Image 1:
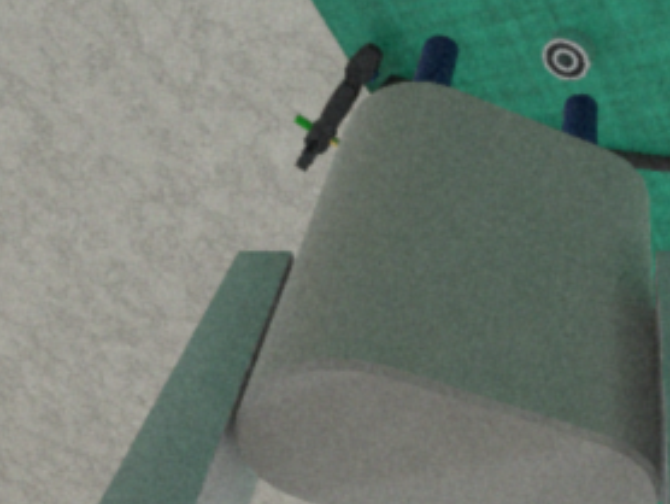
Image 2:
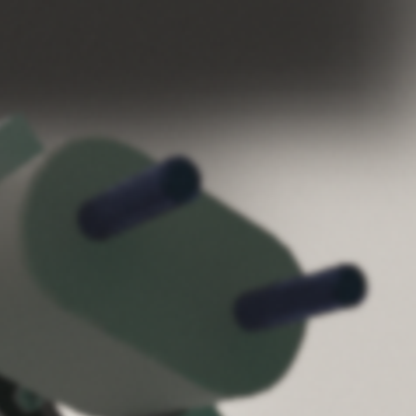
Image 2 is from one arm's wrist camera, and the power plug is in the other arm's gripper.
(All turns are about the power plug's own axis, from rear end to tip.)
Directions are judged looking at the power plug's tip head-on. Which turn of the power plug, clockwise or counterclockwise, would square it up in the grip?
Clockwise
